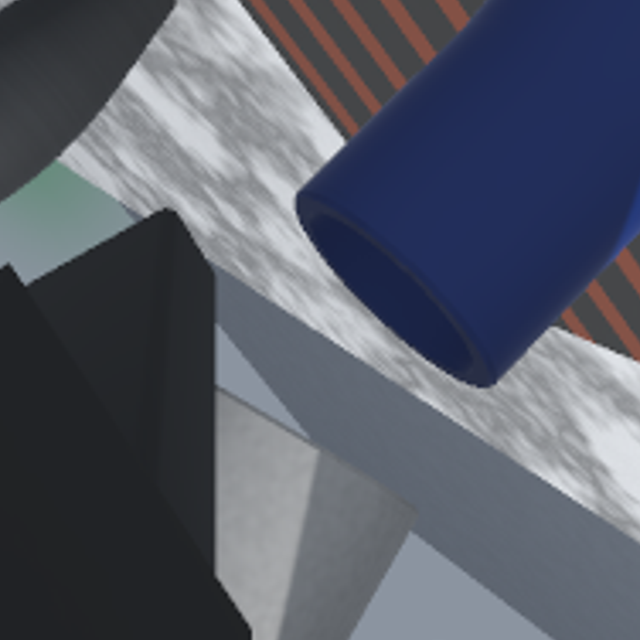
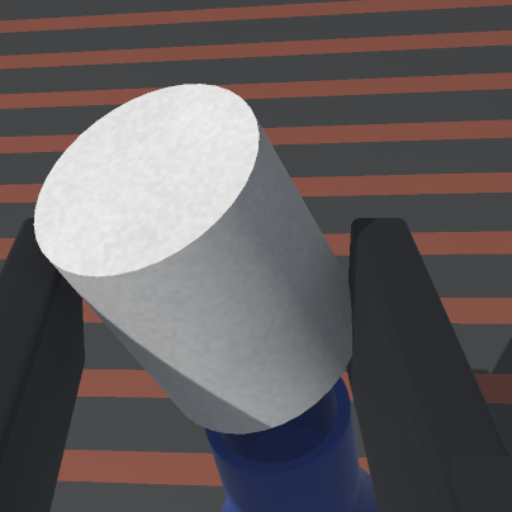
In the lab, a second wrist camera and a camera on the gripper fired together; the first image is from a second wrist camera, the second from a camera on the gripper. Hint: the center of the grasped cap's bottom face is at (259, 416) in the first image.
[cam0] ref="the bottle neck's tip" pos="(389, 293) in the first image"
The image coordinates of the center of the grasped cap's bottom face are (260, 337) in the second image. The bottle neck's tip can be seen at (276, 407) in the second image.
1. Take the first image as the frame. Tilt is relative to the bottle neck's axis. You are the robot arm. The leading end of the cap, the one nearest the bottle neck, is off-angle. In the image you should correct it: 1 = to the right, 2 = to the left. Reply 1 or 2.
1

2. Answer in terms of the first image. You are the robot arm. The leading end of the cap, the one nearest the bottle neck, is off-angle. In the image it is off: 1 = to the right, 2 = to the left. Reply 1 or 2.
2

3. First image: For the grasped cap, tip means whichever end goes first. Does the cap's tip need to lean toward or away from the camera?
It needs to lean away from the camera.

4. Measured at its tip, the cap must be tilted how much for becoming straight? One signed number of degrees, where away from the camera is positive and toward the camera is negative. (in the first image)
+4.7°

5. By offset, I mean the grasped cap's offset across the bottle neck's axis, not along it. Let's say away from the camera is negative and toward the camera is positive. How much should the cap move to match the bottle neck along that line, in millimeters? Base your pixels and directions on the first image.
+2 mm
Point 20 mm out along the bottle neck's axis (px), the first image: (159, 529)
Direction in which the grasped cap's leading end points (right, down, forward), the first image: [0.51, -0.86, 0.11]
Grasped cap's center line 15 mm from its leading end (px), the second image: (202, 255)
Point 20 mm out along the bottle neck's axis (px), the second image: (250, 296)
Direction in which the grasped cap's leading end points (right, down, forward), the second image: [0.39, 0.67, 0.63]
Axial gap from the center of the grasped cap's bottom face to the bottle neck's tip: 11 mm
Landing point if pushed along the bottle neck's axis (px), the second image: (273, 395)
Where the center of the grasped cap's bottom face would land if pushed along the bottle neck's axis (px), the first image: (380, 292)
